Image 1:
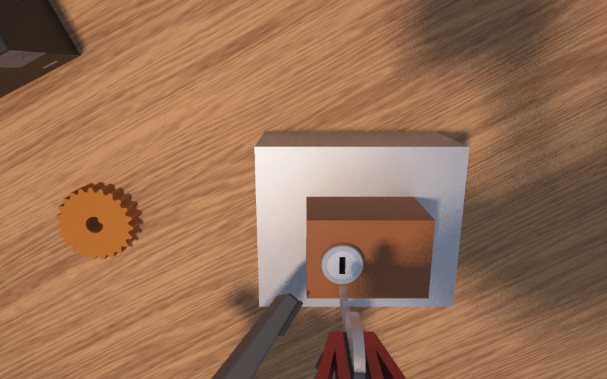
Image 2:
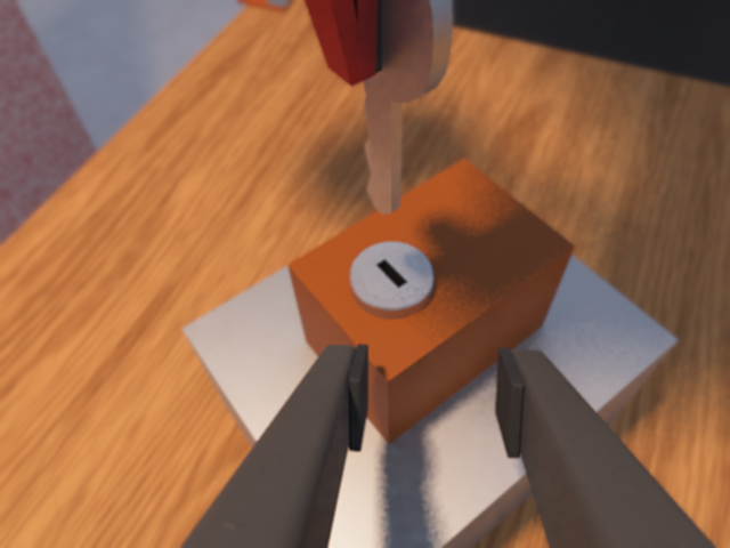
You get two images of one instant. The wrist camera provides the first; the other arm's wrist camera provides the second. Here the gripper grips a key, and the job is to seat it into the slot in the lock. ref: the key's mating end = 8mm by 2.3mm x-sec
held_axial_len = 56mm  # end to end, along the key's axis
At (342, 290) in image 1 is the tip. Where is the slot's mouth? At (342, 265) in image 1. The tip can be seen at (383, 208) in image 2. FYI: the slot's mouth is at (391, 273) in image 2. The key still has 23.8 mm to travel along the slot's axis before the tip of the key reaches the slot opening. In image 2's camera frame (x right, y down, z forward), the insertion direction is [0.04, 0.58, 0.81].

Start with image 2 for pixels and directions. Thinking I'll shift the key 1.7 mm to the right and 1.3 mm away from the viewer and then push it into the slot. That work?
Yes. It's already straight, so go ahead.
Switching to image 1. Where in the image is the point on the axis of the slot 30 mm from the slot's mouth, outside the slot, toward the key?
(349, 298)
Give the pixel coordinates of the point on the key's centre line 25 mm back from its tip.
(348, 325)
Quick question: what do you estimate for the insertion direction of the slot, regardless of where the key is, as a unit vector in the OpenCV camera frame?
[0.00, -0.26, 0.96]
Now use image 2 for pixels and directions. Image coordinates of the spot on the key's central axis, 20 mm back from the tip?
(381, 129)
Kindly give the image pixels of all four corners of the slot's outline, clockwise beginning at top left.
(375, 264), (384, 258), (408, 282), (398, 288)
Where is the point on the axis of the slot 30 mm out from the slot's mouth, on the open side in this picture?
(391, 181)
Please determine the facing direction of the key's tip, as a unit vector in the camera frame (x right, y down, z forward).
[0.04, 0.58, 0.81]
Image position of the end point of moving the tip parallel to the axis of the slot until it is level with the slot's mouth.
(384, 278)
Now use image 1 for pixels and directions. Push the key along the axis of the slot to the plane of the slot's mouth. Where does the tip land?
(337, 265)
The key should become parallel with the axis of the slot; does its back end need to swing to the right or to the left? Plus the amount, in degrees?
0 degrees
